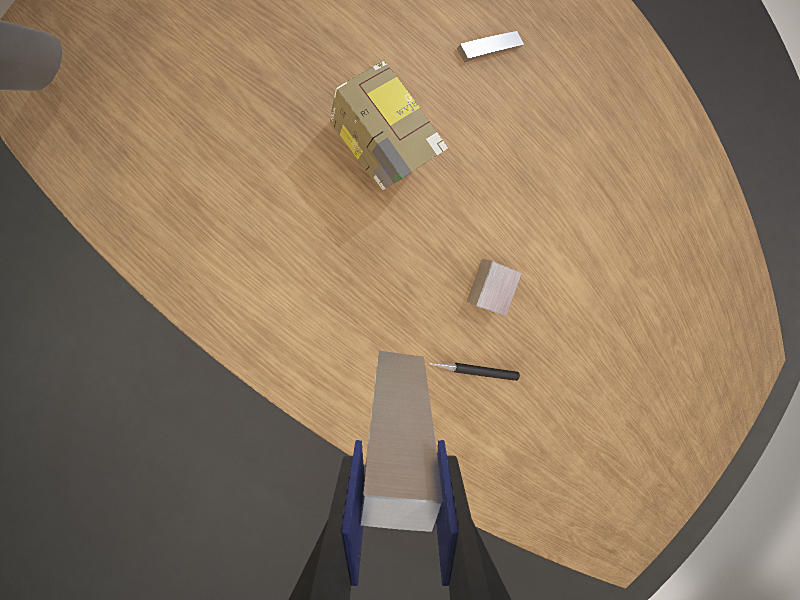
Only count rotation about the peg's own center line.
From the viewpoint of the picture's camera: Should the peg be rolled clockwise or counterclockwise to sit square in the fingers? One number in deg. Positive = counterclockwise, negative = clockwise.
9
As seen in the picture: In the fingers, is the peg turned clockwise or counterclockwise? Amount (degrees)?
clockwise, 9°
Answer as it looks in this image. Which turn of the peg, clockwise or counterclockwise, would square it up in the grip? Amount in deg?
counterclockwise, 9°
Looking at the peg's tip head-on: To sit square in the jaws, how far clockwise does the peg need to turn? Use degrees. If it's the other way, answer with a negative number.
9
